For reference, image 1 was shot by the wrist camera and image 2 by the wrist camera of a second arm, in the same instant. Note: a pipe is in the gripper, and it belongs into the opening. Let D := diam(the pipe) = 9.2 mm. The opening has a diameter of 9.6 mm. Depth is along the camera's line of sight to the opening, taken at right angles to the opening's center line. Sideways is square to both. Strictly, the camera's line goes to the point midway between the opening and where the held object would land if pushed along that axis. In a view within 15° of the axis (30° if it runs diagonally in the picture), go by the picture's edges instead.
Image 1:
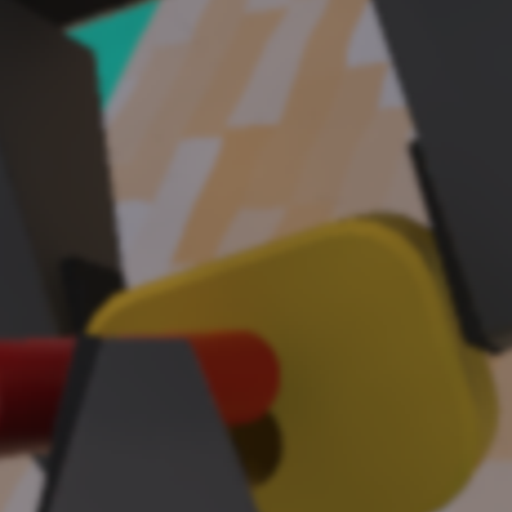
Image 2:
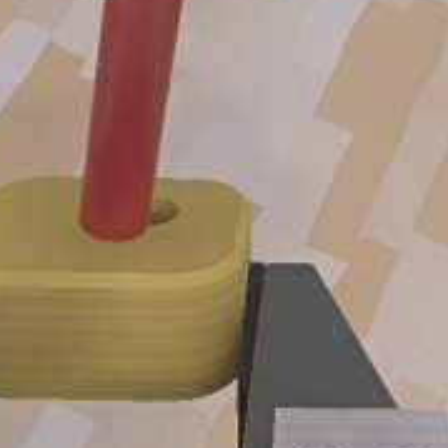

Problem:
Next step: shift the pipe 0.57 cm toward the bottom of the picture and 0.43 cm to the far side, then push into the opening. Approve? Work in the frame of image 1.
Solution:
No. Tilt the pipe's back end 11 degrees toward the bottom of the picture and 8 degrees to the near side, pivoting on its tip. Then make that move, and slide it straight in.
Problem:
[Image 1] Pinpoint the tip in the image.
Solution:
(239, 376)
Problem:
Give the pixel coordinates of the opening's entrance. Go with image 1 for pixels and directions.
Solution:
(237, 444)
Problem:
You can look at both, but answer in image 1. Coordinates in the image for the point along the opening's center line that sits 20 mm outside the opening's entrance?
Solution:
(178, 484)
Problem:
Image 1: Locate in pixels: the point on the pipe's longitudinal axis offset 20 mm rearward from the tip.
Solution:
(135, 386)
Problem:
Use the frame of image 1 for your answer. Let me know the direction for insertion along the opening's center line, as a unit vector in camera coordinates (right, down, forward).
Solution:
[0.20, 0.06, 0.98]
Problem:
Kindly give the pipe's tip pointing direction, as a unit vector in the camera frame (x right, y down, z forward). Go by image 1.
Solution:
[0.40, 0.14, 0.90]
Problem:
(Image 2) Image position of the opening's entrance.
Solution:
(144, 211)
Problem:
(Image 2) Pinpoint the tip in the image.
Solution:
(113, 220)
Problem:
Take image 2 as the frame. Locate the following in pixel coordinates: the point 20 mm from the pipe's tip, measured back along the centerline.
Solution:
(131, 89)
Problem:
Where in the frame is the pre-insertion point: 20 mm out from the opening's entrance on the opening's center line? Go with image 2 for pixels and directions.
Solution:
(140, 75)
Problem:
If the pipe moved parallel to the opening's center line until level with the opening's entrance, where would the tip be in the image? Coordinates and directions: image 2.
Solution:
(114, 232)
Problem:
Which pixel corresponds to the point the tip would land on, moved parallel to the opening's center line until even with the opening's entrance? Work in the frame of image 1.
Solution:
(244, 373)
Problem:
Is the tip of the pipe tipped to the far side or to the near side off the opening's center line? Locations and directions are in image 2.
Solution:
Far side
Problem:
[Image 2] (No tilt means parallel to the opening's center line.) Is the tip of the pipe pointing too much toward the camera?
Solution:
No
